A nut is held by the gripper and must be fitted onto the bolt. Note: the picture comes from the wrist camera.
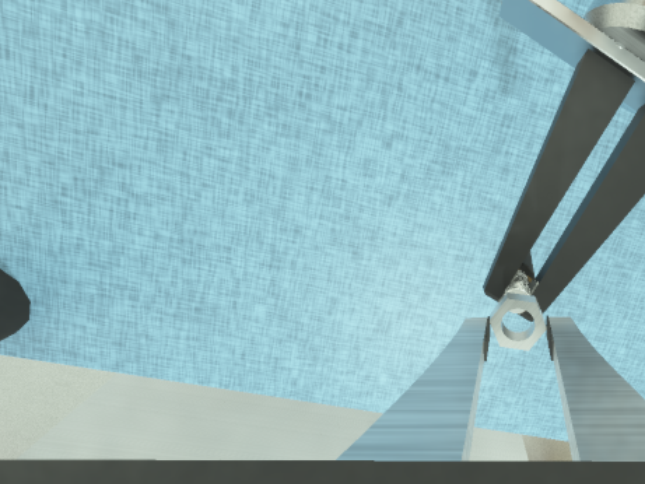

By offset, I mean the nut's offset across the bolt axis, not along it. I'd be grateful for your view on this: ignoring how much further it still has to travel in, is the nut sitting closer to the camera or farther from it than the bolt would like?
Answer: farther
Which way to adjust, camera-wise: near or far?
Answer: Near.
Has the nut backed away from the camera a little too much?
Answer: Yes
